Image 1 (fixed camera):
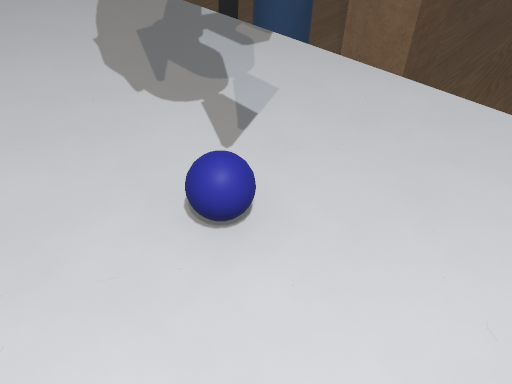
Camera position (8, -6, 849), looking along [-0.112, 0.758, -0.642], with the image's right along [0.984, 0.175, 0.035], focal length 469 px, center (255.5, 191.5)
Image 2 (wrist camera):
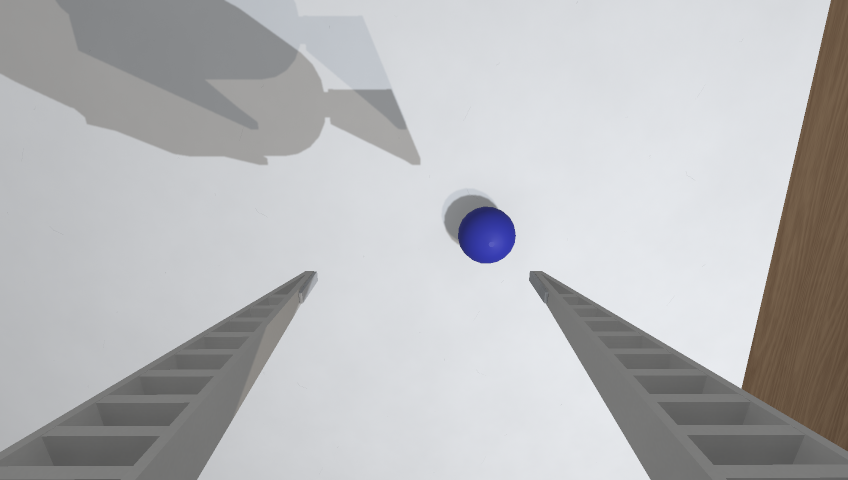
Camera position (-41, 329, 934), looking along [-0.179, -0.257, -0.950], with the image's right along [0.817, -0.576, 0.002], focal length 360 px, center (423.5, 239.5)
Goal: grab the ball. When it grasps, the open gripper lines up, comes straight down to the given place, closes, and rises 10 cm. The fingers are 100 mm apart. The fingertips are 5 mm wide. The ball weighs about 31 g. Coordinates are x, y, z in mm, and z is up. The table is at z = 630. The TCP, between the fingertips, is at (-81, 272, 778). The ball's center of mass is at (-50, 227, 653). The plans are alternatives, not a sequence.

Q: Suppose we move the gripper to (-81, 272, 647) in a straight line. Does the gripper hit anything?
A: Yes

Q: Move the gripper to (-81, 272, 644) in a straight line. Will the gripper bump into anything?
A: Yes.

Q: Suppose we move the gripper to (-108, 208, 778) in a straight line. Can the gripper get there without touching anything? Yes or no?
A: Yes

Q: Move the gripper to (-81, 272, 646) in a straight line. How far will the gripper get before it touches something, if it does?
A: About 109 mm
